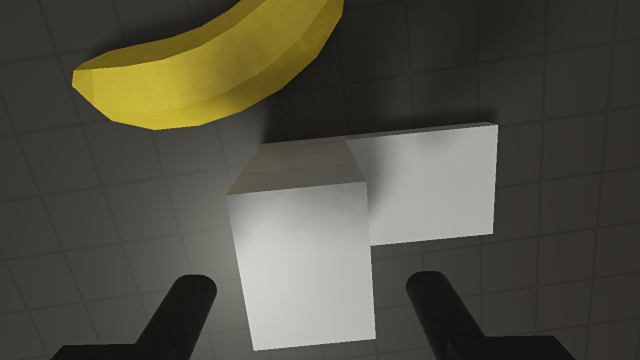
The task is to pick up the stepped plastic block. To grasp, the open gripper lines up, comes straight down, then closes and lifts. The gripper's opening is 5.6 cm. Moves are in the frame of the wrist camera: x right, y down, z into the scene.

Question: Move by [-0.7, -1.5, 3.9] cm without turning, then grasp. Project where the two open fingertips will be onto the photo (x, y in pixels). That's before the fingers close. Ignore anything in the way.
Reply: [228, 221] and [366, 220]

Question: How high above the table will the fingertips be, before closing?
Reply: 3.1 cm

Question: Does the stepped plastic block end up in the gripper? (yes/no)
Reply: yes
